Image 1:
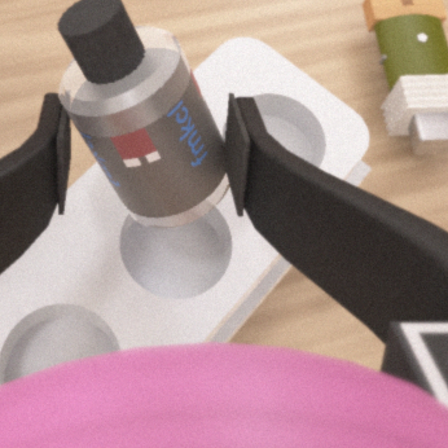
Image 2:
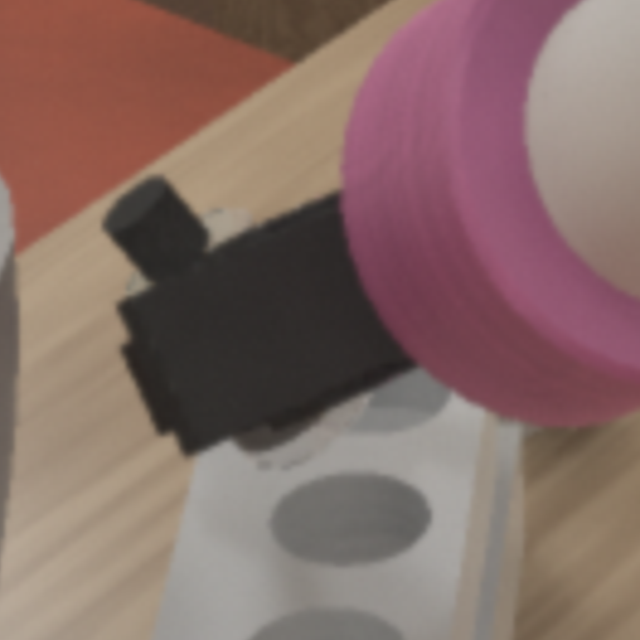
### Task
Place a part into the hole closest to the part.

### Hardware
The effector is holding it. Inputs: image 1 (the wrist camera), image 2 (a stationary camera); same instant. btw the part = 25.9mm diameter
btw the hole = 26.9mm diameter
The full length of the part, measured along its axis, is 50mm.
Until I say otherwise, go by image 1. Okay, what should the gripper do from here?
Tilt the part's upper end 29 deg to the right and 16 deg nearer to the camera, pivoting on its leading end. Move the part 1.8 mm to the right and 7.3 mm nearer to the camera. Then slide it straight in.
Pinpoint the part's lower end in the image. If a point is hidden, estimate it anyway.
(181, 187)
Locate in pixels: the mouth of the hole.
(176, 242)
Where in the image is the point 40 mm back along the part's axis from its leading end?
(109, 52)
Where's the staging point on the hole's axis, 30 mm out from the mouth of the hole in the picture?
(187, 195)
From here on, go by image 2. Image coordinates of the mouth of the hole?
(350, 518)
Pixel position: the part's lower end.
(317, 419)
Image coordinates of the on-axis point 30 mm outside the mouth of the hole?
(339, 366)
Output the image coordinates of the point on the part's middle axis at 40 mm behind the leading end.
(170, 246)
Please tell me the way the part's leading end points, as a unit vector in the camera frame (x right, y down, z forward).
[0.60, 0.66, 0.46]
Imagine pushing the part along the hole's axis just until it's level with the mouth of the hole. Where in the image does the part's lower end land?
(324, 498)
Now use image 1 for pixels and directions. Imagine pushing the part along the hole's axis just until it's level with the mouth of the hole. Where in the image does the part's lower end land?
(175, 212)
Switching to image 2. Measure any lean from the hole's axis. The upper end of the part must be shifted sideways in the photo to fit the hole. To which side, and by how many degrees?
Right, 32°
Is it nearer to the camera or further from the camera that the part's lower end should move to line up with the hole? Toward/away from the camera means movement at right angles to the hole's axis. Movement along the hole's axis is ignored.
Nearer
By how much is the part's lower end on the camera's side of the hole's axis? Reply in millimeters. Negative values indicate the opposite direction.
-6.3
